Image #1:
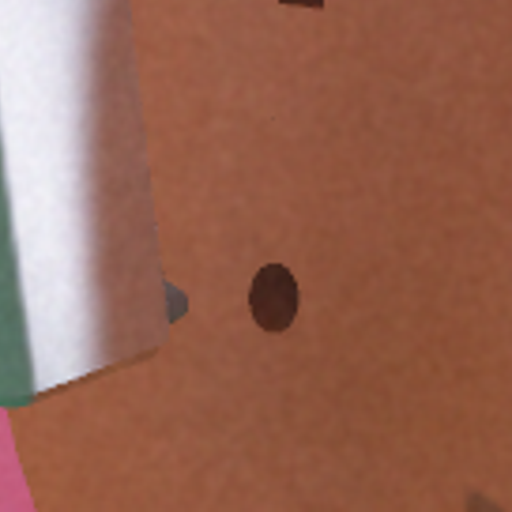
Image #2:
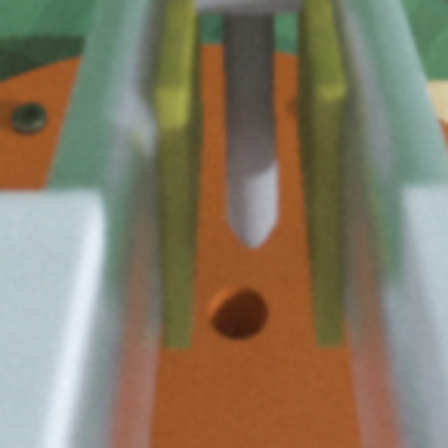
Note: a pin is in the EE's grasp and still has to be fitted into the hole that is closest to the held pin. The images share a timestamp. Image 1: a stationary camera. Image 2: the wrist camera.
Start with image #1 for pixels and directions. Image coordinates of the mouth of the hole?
(273, 298)
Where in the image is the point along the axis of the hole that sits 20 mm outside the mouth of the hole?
(95, 295)
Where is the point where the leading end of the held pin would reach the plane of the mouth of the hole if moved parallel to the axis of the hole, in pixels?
(261, 305)
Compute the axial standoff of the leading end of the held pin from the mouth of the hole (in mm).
9.3
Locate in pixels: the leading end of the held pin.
(179, 304)
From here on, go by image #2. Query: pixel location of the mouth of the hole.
(238, 312)
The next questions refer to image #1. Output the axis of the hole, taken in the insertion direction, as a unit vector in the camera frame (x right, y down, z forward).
[0.76, 0.08, 0.64]
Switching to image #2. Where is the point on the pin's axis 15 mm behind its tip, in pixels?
(250, 115)
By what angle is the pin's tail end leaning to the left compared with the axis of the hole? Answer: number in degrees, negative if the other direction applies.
0
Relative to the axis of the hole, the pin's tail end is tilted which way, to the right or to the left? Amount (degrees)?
0 degrees
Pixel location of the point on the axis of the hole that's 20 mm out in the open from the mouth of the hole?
(234, 158)
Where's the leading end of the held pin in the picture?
(251, 236)
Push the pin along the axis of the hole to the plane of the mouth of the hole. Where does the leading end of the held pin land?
(252, 305)
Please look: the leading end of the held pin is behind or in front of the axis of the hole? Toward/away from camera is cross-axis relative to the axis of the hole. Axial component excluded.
behind
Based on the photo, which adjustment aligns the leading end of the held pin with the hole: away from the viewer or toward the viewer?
toward
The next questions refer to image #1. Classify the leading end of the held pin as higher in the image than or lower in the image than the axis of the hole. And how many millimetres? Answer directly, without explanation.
0.6 mm lower
